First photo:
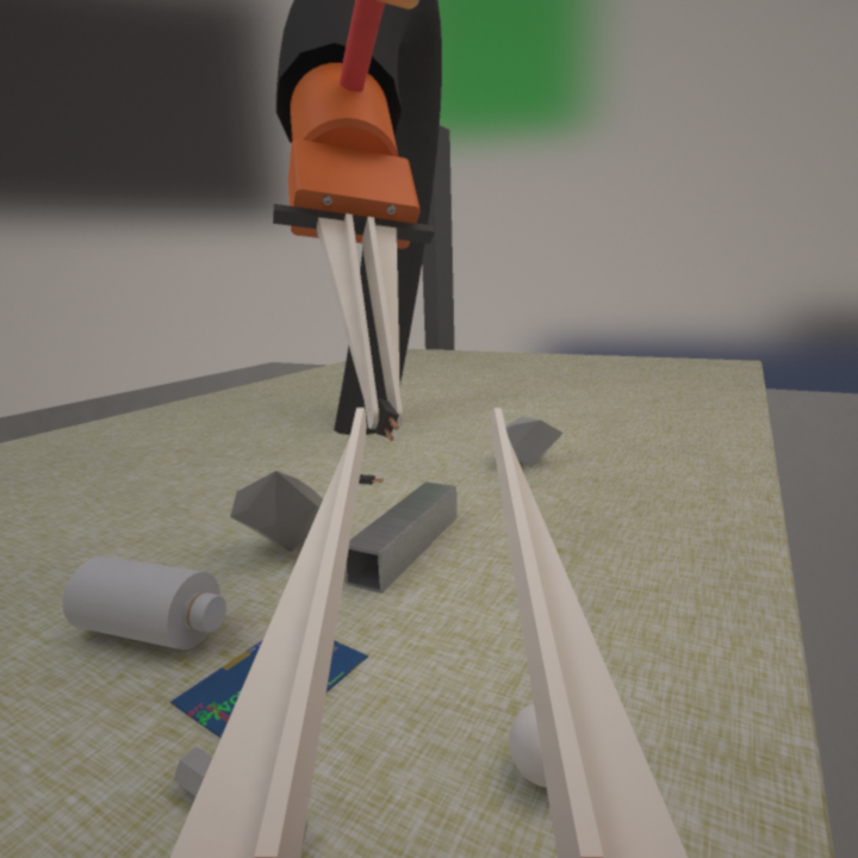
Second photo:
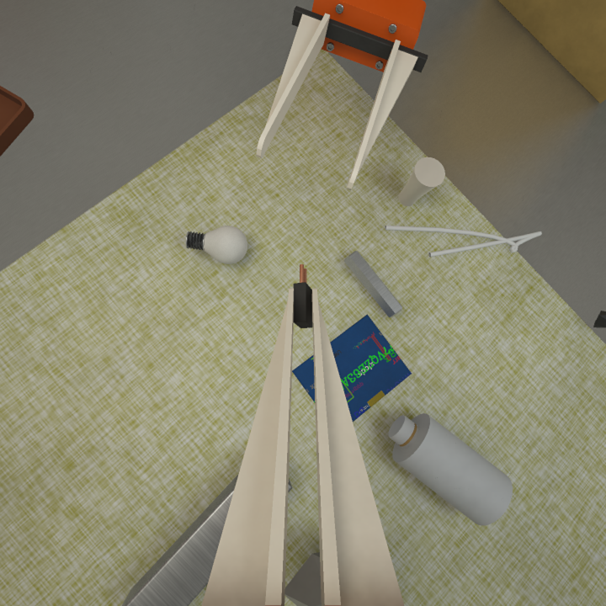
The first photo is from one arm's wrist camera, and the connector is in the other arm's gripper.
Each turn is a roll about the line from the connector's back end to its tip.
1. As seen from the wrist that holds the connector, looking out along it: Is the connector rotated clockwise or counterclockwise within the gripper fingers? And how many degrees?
17° counterclockwise
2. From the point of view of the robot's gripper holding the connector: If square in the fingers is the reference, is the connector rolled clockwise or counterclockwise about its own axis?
counterclockwise
